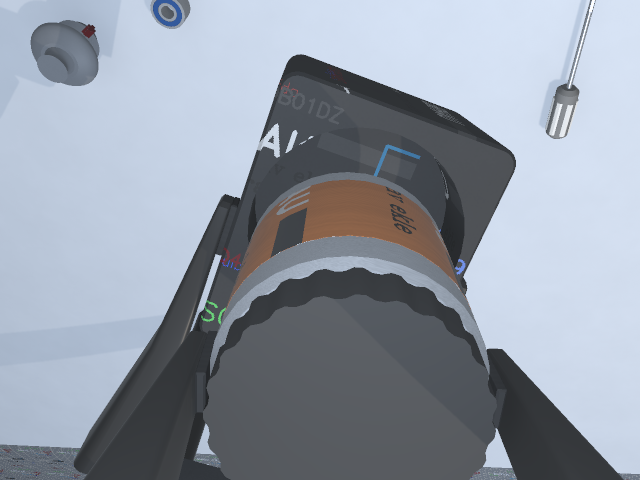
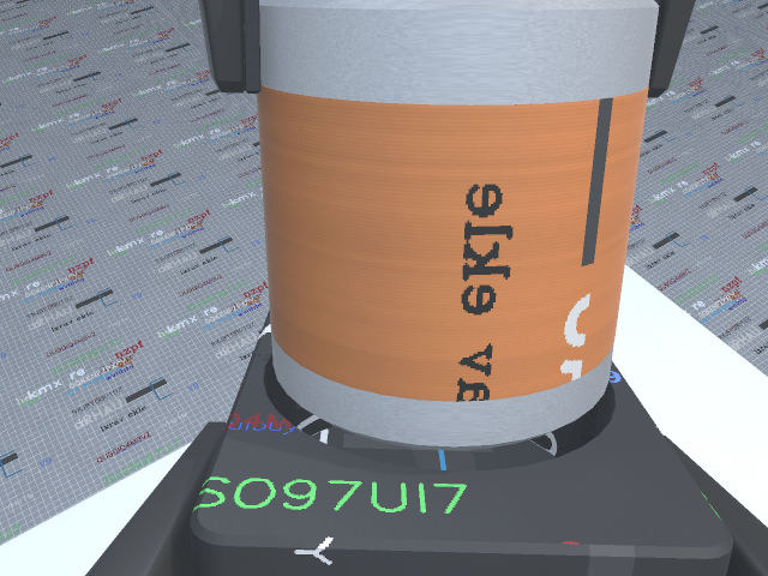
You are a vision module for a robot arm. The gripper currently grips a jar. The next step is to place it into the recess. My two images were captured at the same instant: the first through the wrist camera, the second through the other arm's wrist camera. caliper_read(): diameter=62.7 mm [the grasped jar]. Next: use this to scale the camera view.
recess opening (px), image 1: [356, 235]
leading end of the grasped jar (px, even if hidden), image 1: [346, 264]
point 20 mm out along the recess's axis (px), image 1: [361, 259]
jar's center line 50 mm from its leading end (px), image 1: [347, 349]
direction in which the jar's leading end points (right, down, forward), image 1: [0.03, -0.38, 0.92]
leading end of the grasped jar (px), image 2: [438, 361]
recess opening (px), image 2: [437, 372]
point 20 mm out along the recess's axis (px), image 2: [443, 280]
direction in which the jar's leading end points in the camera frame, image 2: [0.00, 0.93, 0.38]
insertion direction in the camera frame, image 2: [-0.04, 0.94, 0.34]
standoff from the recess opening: 6 mm
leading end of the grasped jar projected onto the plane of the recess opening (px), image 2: [436, 391]
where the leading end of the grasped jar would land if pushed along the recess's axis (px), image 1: [344, 257]
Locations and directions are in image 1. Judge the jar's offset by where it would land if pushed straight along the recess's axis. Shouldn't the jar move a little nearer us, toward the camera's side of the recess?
Yes
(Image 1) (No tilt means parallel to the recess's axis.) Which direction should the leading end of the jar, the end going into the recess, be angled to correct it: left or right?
left
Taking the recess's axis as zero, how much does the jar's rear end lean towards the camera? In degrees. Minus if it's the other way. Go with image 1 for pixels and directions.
-1
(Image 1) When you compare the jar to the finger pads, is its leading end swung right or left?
right
